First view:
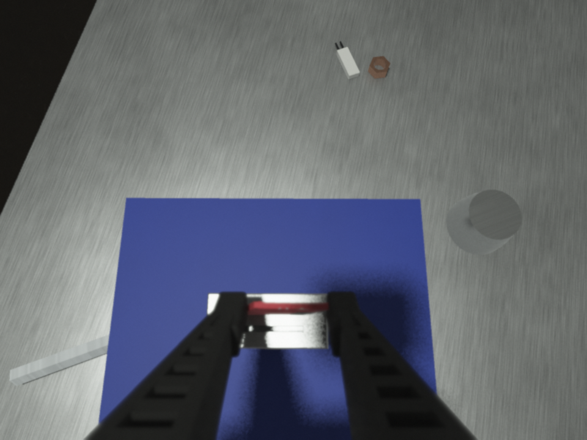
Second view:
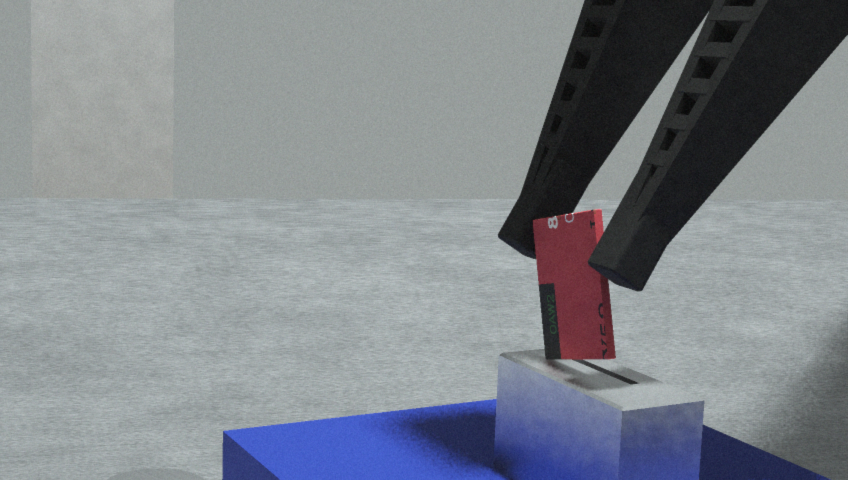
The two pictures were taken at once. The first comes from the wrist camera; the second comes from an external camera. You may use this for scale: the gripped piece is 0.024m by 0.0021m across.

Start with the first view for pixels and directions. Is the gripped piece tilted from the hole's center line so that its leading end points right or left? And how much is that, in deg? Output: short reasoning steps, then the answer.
Leading end at [272, 312]
30 mm back along its center line: [290, 305]
If it were straight, that would be at [267, 307]
The difference has a component of 22.8 px right
At about 3.17 px/mm, that's 22.8 / 3.17 = 7.2 mm
Its rear end leans asin(7.2 / 30) = 14° that way, so its leading end points left
Answer: 14° left
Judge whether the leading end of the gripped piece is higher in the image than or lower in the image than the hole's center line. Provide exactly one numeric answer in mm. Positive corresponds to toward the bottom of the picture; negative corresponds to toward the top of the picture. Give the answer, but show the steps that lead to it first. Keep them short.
Leading end at [272, 312], hole at [272, 328]
Gap along the axis ≈ 3.0 mm
Pushed straight in, it lands at [273, 312]
Its miss has a component of 16.3 px toward the top of the picture
Scale that way ≈ 2.64 px/mm
Offset = 16.3 / 2.64 = 6.2 mm
Answer: -6.2
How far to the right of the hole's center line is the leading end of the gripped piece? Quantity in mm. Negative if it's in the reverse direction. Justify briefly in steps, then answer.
Leading end at [272, 312], hole at [272, 328]
Gap along the axis ≈ 3.0 mm
Pushed straight in, it lands at [273, 312]
Its miss has a component of 0.4 px right
Scale that way ≈ 2.56 px/mm
Offset = 0.4 / 2.56 = 0.2 mm
Answer: +0.2
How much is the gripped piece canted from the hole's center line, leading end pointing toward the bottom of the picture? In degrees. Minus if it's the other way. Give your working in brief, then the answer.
Leading end at [272, 312]
30 mm back along its center line: [290, 305]
If it were straight, that would be at [267, 307]
The difference has a component of 1.3 px toward the top of the picture
At about 3.23 px/mm, that's 1.3 / 3.23 = 0.4 mm
Its rear end leans asin(0.4 / 30) = 1° that way, so its leading end points toward the bottom of the picture
Answer: +1
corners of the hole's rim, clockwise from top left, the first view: [241, 325], [303, 325], [303, 332], [240, 332]
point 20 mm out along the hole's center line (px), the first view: [269, 328]
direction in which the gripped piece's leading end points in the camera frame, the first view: [-0.24, 0.28, 0.93]
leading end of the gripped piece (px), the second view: [579, 359]
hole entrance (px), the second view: [602, 370]
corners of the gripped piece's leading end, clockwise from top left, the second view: [545, 359], [553, 358], [615, 358], [607, 359]
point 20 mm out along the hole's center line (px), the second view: [607, 281]
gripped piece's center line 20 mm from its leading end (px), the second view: [570, 268]
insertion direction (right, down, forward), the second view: [-0.04, 0.99, 0.16]
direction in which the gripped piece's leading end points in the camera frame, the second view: [0.09, 0.99, -0.05]
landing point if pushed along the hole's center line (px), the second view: [578, 372]
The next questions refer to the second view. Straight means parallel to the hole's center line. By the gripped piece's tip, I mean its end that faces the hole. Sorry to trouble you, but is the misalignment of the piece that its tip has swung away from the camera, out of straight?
No
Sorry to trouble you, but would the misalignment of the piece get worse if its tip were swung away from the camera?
No
